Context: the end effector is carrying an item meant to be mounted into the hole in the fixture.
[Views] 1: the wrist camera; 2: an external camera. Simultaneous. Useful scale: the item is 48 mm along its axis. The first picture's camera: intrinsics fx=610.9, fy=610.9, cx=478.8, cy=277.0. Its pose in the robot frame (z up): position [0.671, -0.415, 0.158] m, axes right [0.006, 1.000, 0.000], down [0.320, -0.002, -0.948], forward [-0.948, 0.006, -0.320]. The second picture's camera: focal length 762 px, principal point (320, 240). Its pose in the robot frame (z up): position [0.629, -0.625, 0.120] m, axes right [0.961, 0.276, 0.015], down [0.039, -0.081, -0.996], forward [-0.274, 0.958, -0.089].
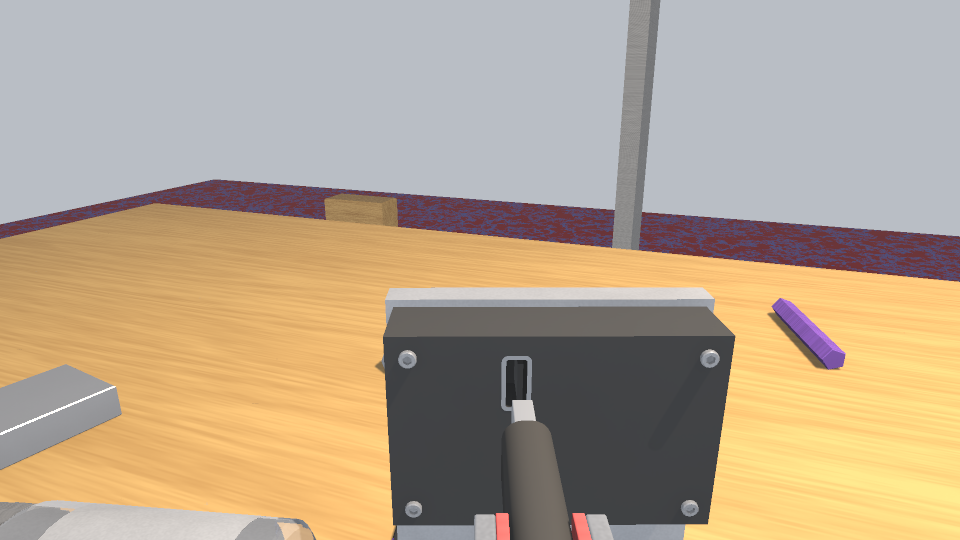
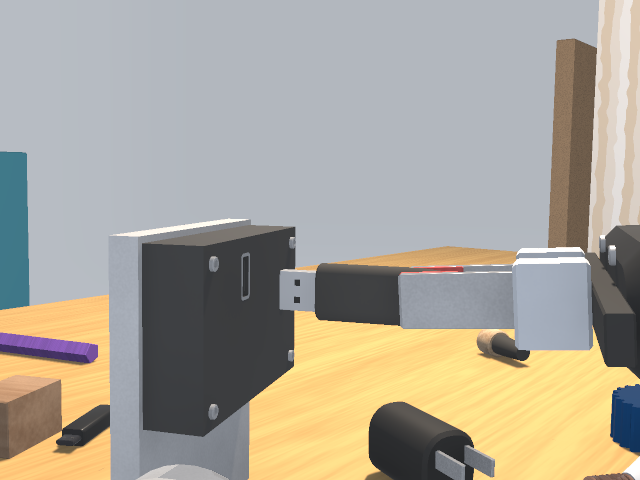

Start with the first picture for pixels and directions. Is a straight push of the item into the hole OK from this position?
Not yet. Move the item 3.4 mm towards the camera. Then guide it straight in.
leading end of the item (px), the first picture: (521, 423)
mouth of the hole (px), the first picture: (516, 383)
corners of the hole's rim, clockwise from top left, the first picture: (506, 360), (527, 360), (526, 407), (505, 407)
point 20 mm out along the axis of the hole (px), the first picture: (522, 431)
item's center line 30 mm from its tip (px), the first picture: (533, 518)
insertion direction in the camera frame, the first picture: [-0.01, -0.32, 0.95]
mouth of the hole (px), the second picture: (245, 276)
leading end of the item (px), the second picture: (281, 289)
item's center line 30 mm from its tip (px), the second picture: (377, 294)
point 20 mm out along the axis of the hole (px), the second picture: (307, 279)
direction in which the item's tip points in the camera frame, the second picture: [-0.96, -0.04, 0.27]
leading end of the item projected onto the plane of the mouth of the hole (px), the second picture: (246, 287)
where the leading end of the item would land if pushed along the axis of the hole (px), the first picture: (518, 396)
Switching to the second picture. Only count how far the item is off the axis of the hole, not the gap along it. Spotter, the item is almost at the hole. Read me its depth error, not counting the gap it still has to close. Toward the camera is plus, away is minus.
-1.0 mm
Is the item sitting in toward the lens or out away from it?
out
